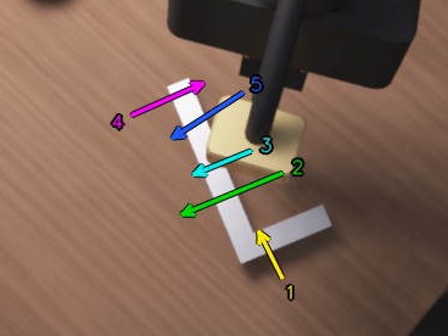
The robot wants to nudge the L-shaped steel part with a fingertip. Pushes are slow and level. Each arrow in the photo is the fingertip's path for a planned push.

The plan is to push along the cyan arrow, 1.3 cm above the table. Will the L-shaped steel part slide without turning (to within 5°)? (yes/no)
no
